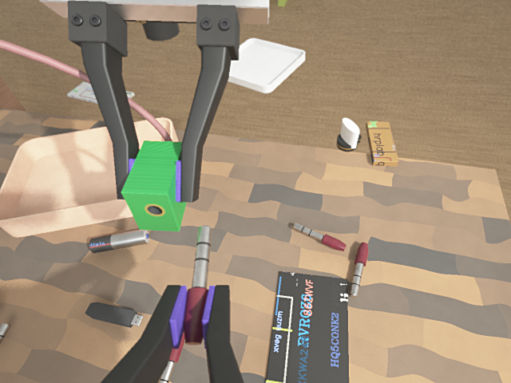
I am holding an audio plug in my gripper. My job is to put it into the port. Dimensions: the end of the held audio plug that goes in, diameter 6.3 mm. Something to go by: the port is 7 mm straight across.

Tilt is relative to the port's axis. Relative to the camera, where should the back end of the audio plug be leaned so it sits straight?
Toward the camera
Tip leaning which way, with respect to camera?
Toward the camera.
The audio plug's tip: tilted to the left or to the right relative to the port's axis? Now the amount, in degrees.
Left, 5°
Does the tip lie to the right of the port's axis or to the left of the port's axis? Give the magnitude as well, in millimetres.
Right, 24.2 mm
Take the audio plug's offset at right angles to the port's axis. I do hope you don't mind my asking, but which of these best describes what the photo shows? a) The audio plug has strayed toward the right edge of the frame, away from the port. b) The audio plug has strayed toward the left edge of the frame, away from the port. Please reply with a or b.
a
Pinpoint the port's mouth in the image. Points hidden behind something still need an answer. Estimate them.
(154,210)
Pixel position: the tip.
(205,227)
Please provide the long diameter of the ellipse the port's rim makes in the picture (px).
16 px
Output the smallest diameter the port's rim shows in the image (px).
8 px
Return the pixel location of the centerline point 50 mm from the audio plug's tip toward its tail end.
(193,343)
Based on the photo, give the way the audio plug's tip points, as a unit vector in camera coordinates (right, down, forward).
[0.00, -0.83, 0.55]
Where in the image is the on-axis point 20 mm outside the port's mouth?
(142,247)
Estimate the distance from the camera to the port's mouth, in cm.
15.4 cm
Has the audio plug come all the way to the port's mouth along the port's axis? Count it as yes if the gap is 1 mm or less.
No
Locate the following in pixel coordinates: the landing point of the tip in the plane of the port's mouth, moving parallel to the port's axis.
(206,218)
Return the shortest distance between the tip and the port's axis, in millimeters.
24.4 mm
